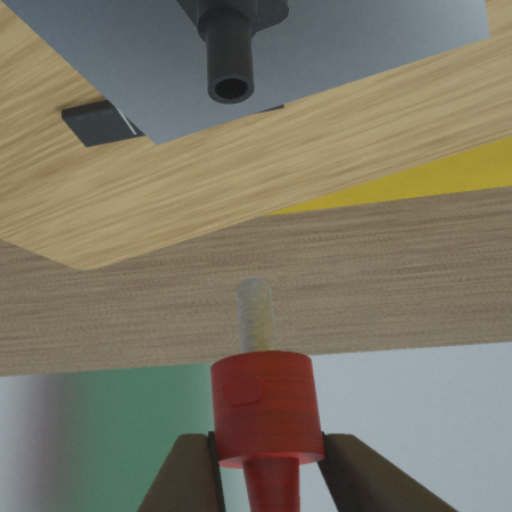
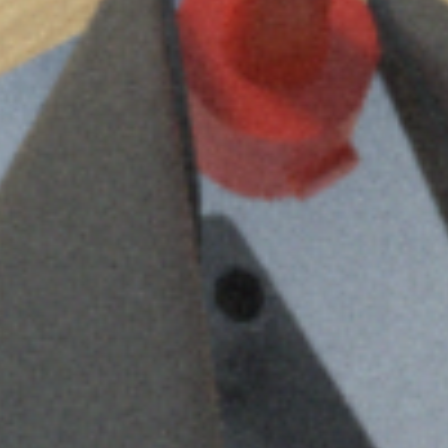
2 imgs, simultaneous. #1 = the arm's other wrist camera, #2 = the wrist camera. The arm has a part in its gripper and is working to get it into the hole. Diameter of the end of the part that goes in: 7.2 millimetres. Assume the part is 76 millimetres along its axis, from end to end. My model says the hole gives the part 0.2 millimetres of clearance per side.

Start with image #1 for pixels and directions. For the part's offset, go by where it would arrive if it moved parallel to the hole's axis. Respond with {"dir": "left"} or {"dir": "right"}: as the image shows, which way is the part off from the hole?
{"dir": "right"}
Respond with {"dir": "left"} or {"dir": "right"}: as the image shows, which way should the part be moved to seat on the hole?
{"dir": "left"}
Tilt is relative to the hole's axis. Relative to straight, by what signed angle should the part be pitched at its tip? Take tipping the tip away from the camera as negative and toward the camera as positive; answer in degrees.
+3°
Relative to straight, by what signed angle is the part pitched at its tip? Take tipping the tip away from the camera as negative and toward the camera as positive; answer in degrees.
-3°
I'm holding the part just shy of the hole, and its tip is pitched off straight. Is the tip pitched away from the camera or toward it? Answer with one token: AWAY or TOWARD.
AWAY
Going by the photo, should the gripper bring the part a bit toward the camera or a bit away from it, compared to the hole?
A bit toward the camera, 1.9 mm.
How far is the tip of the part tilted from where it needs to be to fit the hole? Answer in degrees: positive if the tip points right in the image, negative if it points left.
-2°
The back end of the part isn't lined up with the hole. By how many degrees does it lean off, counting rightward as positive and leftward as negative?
+2°
